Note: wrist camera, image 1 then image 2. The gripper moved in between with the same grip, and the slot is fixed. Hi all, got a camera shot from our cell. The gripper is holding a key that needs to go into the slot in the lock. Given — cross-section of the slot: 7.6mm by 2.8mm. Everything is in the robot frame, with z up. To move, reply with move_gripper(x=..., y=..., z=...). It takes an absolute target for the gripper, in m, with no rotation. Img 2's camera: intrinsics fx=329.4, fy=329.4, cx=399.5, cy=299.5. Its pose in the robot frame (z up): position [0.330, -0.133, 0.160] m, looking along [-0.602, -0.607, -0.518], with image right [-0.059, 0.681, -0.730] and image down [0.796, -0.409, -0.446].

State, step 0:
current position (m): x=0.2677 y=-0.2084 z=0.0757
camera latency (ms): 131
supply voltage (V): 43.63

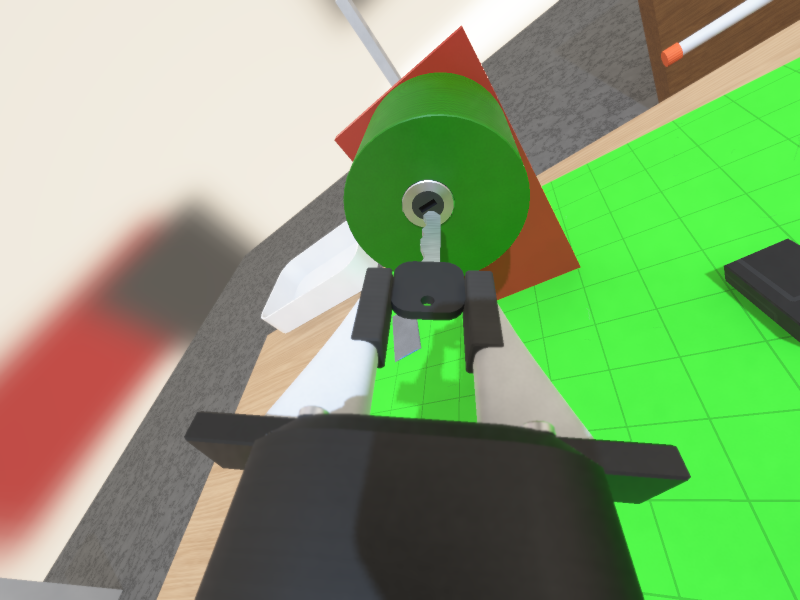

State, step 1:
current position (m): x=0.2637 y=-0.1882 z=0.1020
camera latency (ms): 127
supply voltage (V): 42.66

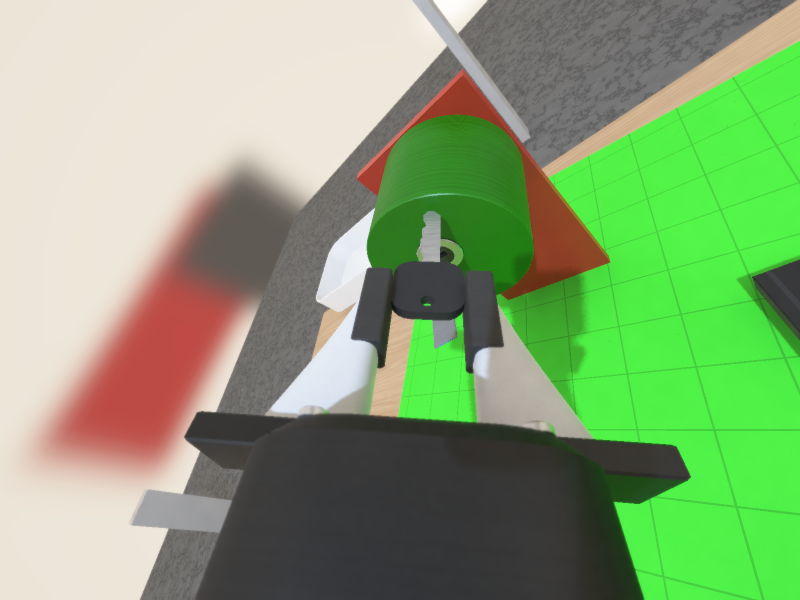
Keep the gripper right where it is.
move_gripper(x=0.2637, y=-0.1882, z=0.1020)
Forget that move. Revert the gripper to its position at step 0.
move_gripper(x=0.2677, y=-0.2084, z=0.0757)
